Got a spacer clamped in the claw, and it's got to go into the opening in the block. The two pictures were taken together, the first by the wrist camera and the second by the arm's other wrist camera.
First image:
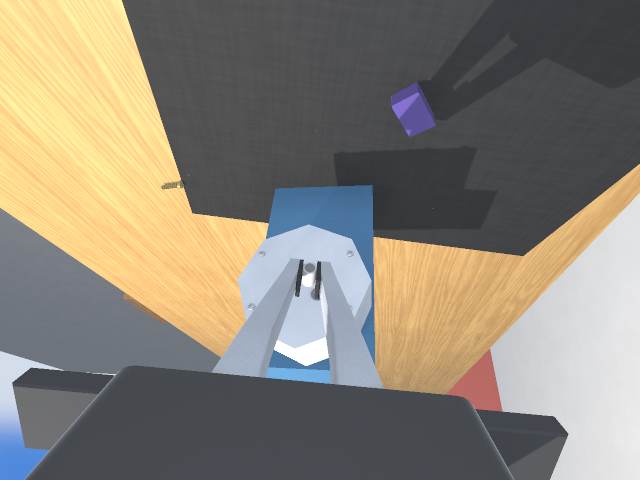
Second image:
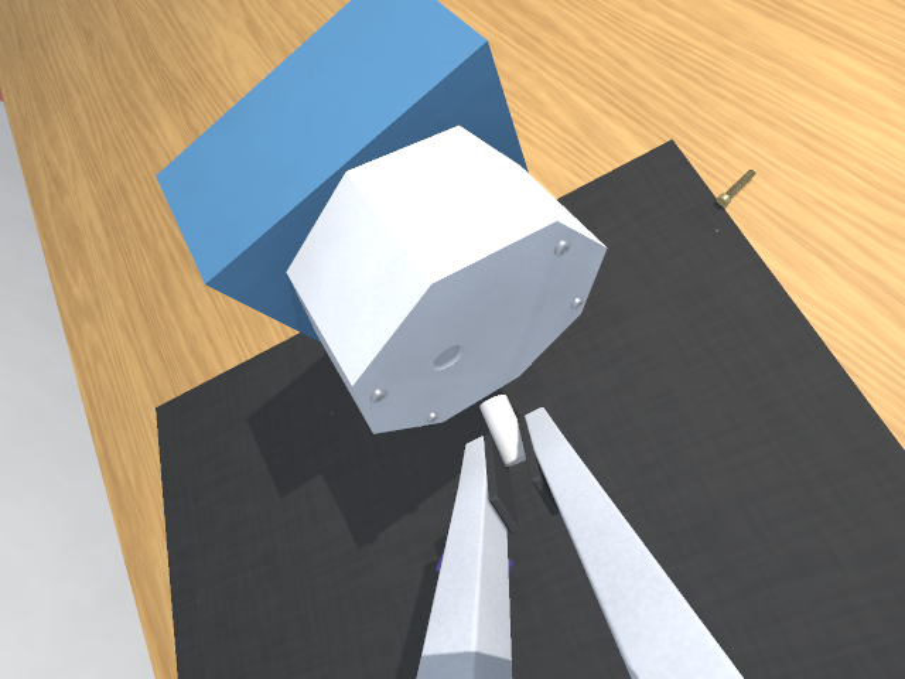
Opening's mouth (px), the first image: (317, 293)
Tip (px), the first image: (308, 281)
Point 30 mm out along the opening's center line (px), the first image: (309, 268)
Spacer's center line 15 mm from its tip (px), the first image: (309, 268)
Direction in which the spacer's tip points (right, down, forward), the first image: [-0.07, 0.54, 0.84]
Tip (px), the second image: (493, 401)
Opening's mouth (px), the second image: (448, 357)
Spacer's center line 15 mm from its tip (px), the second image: (518, 458)
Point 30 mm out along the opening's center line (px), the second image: (515, 451)
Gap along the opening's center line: 17.2 mm
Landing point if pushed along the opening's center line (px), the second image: (455, 350)
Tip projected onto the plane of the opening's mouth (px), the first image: (313, 294)
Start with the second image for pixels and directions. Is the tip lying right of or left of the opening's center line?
Right
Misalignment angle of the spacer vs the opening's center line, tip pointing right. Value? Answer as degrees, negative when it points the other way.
11.6
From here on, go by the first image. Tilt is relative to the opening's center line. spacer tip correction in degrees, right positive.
11.0
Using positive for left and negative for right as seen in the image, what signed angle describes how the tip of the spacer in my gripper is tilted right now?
11.0°
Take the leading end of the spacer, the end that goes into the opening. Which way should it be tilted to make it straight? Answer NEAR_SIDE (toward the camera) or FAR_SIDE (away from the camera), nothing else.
NEAR_SIDE
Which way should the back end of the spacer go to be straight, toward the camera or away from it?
Away from the camera, by 4.2°.
